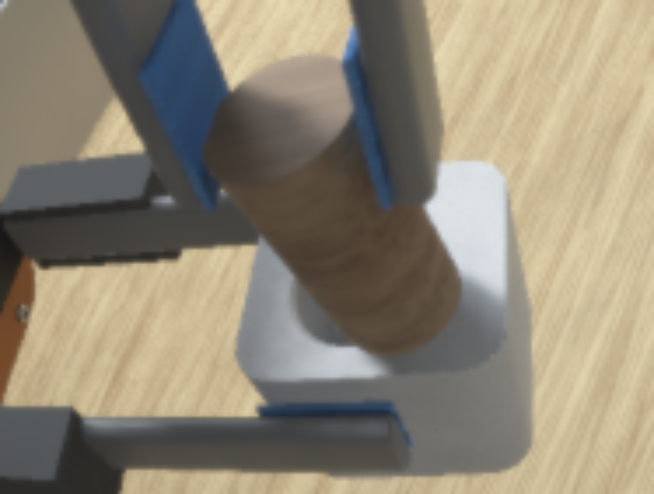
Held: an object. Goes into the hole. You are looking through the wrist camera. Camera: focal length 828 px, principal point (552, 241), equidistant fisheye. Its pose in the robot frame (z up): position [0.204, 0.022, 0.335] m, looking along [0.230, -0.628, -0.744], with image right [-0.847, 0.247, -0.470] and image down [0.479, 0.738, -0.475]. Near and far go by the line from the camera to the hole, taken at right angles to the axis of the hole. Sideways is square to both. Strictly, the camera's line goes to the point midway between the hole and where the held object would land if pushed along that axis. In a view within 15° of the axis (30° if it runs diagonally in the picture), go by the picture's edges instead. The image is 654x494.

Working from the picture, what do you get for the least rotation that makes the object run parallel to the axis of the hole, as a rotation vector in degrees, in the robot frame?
[2, -7, 1]
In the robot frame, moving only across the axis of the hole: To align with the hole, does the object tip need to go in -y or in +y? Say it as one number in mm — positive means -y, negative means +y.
7.6
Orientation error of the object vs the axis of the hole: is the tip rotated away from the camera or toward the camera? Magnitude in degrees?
Away, 1°
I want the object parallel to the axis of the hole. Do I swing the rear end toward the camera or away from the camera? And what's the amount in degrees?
Away, 1°
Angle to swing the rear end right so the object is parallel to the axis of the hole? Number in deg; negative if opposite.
8
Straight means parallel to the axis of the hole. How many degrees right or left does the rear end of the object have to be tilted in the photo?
8° right.
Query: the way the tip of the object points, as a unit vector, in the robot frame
[0.28, -0.04, -0.96]
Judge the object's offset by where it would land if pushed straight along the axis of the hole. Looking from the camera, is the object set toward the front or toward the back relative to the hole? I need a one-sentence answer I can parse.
It is set toward the front.
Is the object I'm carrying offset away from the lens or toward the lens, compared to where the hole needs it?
It's offset toward the lens.
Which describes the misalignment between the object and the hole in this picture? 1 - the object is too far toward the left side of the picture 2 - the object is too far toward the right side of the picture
2
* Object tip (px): (398, 296)
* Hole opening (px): (357, 286)
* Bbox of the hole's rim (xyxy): [293, 233, 423, 344]
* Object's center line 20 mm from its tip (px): (352, 229)
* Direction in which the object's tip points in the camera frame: [0.20, 0.56, 0.80]
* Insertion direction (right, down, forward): [0.09, 0.63, 0.77]
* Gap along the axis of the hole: 4.0 mm
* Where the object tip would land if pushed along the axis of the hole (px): (403, 309)
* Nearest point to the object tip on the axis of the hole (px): (351, 273)
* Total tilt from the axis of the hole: 8°
